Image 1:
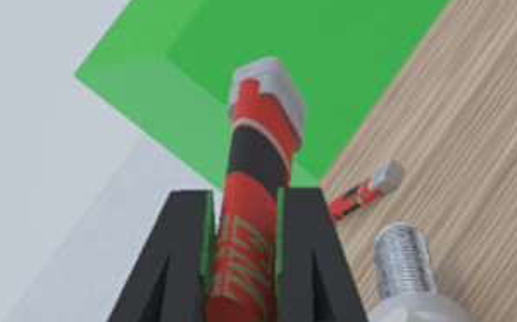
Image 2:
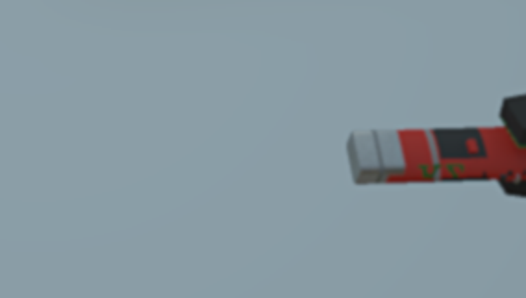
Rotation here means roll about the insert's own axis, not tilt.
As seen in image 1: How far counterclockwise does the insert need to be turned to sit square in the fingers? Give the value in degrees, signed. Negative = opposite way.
-24
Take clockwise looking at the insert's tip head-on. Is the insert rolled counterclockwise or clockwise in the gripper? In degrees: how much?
Clockwise, 24°
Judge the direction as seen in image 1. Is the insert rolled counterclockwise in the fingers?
Yes
